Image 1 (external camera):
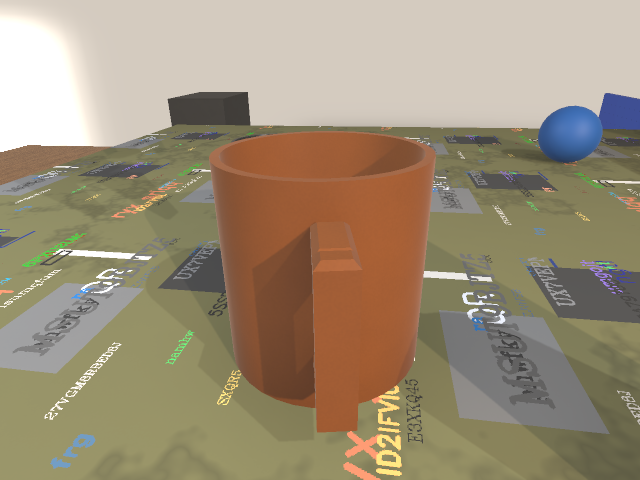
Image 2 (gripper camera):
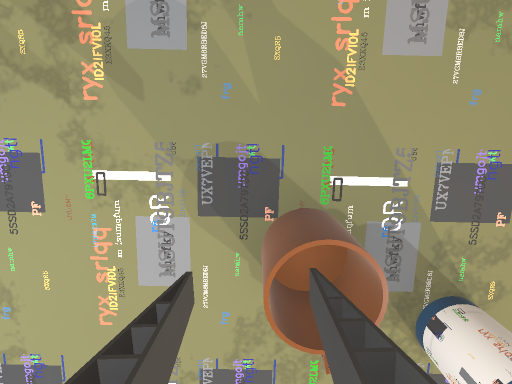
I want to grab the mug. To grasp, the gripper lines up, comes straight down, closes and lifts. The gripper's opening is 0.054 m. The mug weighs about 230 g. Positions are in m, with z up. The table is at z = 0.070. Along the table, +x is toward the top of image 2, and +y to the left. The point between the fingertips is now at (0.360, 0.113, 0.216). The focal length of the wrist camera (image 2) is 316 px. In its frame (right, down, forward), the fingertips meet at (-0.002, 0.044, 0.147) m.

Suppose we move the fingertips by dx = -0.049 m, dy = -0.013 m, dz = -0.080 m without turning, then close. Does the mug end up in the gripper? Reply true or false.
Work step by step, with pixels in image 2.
Open fingertips: (233, 297) and (306, 295)
Their height above the table: 0.067 m
Way in: clear.
The fingers overlap it by 0.021 m from their tips.
Width at the pads: 0.007 m
Once gripped, the pads press on it head-on.
Weight: about 230 g
Center of mass: (313, 274), 0.040 m horizontally from the middle of where it's gripped
The pads can hold that.
Answer: true

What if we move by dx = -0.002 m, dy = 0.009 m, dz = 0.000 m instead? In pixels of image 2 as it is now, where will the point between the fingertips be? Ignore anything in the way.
(231, 289)

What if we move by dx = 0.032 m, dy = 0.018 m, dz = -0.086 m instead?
(227, 187)
